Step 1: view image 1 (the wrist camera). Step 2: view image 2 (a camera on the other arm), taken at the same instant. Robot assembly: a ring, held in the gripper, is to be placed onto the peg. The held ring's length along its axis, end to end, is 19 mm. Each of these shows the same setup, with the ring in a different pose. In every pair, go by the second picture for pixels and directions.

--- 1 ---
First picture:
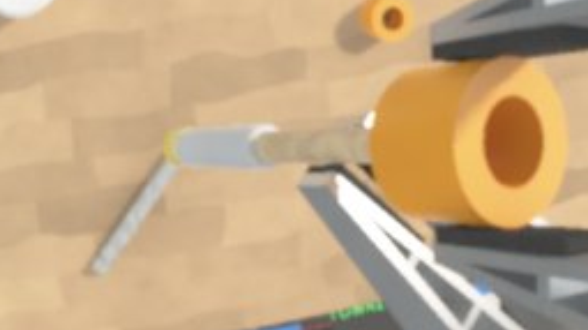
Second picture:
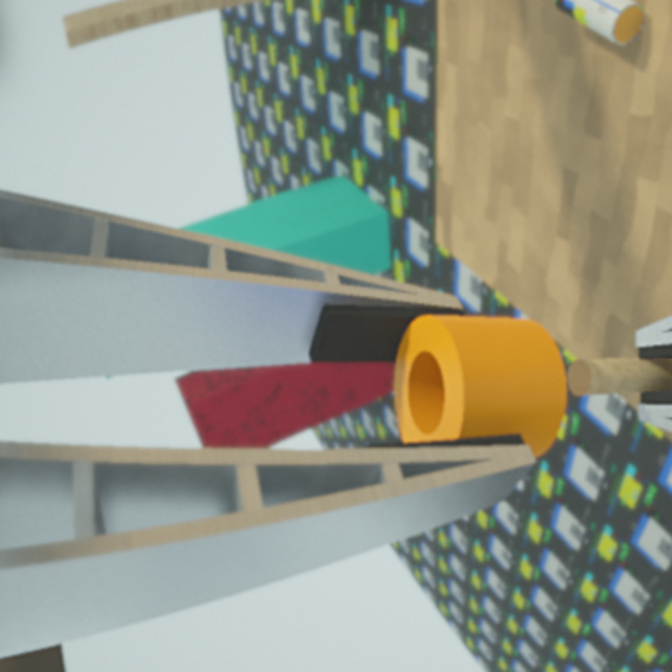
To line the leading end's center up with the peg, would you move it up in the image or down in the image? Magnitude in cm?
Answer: up, 0.16 cm

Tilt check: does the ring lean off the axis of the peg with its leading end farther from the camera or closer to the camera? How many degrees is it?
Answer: 0°

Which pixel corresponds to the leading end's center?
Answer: [523, 388]

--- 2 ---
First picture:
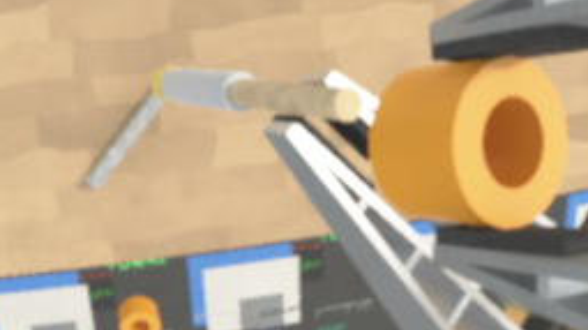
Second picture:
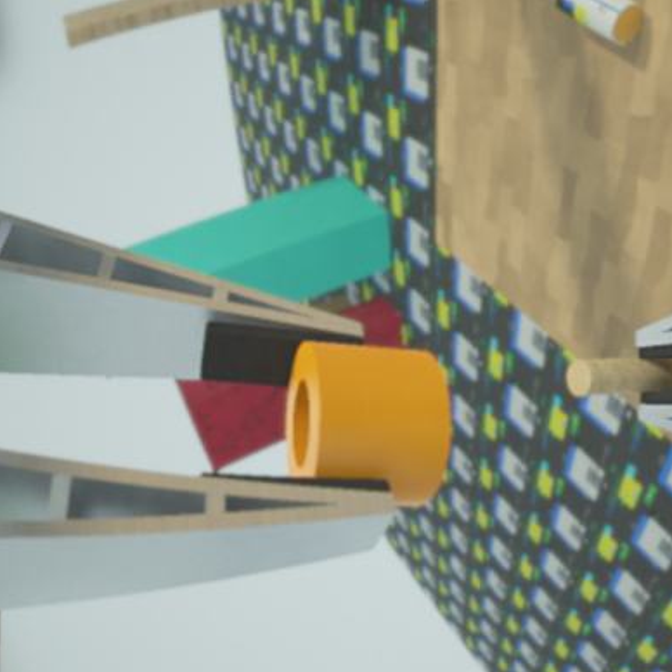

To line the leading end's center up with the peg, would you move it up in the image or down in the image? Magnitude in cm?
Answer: up, 0.70 cm

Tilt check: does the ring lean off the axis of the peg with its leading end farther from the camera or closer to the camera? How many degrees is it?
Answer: closer, 3°

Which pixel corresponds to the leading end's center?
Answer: [419, 428]
